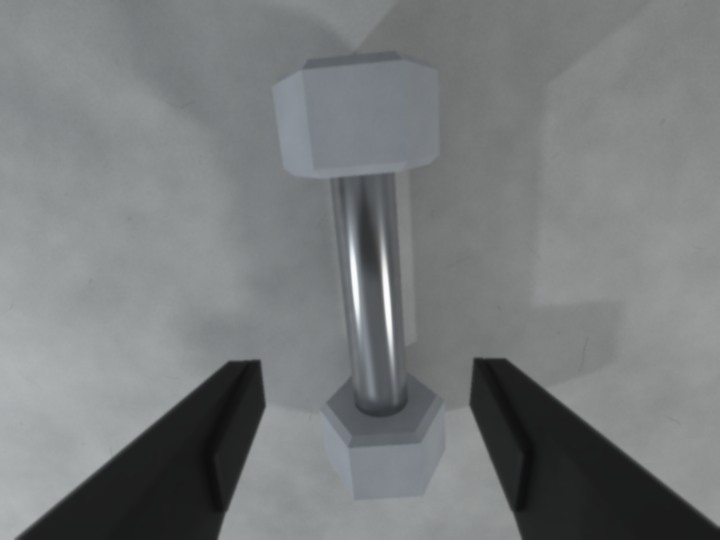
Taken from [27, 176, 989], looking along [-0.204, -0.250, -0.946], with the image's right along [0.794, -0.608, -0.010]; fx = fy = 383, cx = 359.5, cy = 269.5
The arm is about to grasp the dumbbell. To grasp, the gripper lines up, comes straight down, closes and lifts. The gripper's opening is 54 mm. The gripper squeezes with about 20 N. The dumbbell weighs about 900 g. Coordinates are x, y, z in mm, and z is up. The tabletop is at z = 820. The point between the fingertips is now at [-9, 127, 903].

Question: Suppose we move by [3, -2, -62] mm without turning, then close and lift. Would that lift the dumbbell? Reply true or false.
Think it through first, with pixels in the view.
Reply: Open fingertips: [309, 292] and [440, 291]
Their height above the table: 22 mm
Way in: clear.
The fingers overlap it by 15 mm from their tips.
Width at the pads: 24 mm
Once gripped, the pads press on it head-on.
Weight: about 900 g
Center of mass: [372, 296], 1 mm horizontally from the middle of where it's gripped
The pads can hold that.
Answer: true
